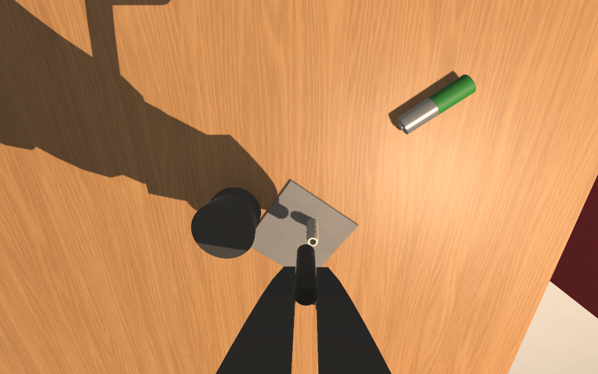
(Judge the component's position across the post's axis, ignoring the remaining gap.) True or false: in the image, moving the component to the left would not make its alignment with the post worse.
False
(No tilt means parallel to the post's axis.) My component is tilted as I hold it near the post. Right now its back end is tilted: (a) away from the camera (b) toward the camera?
b
